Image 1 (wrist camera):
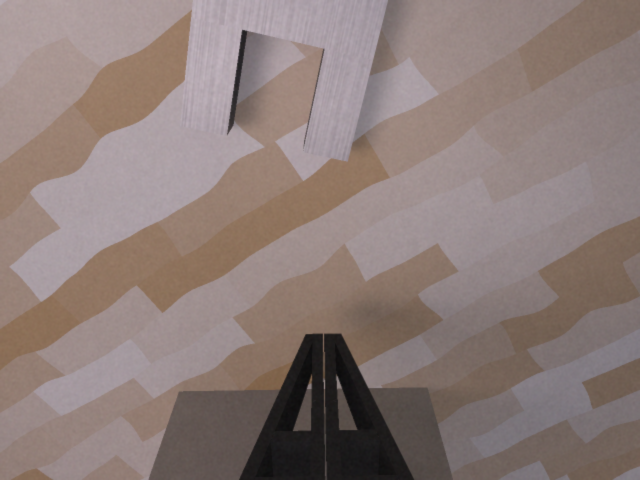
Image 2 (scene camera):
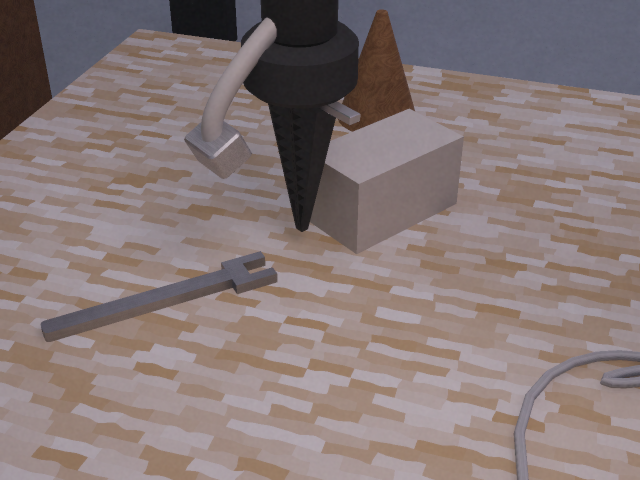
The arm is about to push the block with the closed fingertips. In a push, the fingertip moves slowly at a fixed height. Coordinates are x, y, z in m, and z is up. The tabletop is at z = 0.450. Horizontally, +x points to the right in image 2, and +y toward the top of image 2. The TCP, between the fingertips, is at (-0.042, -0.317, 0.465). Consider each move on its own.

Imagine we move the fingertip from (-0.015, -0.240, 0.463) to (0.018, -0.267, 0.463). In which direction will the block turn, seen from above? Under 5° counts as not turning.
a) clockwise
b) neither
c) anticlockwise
b

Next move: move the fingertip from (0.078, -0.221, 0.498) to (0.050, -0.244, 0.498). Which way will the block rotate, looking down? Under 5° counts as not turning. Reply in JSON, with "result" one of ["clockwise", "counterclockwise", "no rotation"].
{"result": "no rotation"}

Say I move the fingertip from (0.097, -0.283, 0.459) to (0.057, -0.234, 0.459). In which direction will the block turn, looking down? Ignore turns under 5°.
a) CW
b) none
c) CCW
c

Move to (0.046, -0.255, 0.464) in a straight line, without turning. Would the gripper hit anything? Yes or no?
Yes

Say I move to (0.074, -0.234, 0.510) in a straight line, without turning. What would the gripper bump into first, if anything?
The block

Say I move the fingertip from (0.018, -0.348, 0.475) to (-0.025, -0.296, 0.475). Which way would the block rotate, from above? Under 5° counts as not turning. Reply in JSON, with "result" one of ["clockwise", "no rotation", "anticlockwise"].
{"result": "clockwise"}

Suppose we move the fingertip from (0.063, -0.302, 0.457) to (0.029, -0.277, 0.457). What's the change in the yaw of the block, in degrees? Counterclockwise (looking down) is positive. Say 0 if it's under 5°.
0

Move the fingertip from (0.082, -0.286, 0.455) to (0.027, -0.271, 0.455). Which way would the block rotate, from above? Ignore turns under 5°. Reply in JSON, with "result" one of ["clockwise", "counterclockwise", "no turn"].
{"result": "counterclockwise"}

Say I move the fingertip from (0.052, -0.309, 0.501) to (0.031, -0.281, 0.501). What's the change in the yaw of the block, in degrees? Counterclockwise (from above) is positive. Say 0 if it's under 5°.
0

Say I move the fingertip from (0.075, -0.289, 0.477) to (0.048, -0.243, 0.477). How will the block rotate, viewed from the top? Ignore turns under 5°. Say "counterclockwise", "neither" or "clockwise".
counterclockwise

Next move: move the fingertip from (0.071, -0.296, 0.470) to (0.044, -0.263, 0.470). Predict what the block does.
It slides, and turns counterclockwise by about 25° (seen from above).

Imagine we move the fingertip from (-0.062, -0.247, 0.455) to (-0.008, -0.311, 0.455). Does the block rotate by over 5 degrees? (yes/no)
yes
